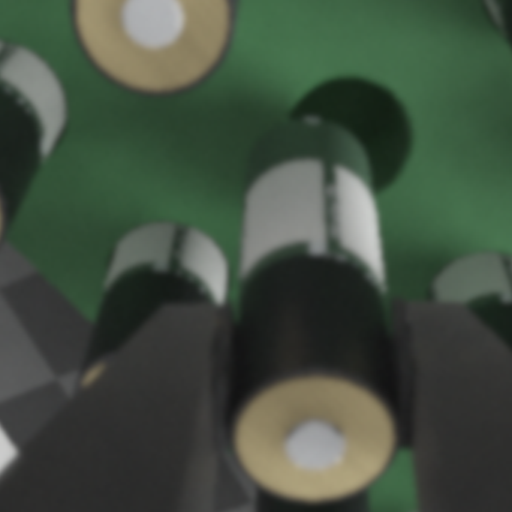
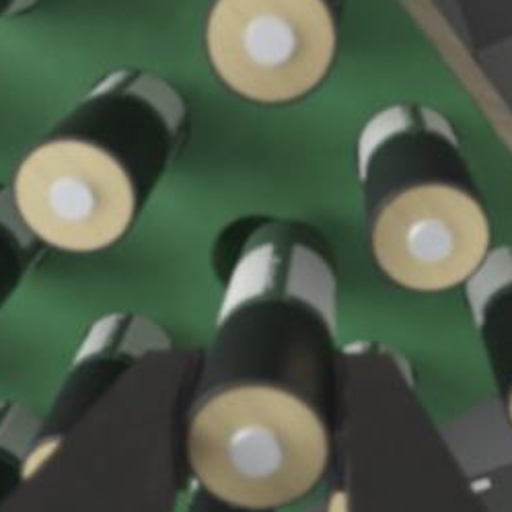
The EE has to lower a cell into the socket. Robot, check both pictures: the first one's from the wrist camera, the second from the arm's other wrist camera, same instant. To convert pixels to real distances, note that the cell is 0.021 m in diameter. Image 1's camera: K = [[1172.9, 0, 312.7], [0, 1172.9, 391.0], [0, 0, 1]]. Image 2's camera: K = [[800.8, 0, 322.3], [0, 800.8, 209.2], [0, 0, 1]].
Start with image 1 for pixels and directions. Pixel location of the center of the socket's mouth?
(347, 139)

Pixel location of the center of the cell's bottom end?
(306, 175)

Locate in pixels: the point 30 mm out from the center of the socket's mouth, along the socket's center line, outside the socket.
(353, 209)

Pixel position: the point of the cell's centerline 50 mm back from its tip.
(312, 345)

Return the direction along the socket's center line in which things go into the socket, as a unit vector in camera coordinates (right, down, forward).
[-0.01, -0.53, 0.85]

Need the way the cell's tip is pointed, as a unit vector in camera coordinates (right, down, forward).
[-0.02, -0.61, 0.79]

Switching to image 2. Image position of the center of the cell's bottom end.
(288, 263)

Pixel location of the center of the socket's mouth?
(260, 259)

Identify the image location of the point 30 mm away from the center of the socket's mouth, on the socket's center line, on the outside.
(247, 326)

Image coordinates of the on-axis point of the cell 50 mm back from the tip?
(269, 376)

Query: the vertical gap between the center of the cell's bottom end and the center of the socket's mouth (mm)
8.2 mm

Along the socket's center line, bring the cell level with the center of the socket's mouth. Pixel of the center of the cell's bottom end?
(290, 247)

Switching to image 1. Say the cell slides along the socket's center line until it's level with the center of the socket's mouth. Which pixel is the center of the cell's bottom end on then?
(306, 157)

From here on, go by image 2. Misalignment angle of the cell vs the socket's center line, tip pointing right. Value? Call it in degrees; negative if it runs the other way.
1.3

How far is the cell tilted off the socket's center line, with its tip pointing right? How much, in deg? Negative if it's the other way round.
1.3

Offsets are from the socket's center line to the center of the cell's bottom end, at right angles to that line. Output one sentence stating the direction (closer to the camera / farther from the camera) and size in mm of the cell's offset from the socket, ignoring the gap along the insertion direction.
The cell is 4.2 mm closer to the camera.

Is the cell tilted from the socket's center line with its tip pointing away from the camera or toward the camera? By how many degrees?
away, 5.0°

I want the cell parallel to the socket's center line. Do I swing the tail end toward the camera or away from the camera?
away

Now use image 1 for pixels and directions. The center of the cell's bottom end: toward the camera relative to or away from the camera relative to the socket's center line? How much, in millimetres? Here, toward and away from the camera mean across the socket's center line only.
away, 2.8 mm

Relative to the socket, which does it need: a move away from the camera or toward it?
toward

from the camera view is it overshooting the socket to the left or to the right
to the left

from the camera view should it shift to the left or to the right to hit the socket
to the right
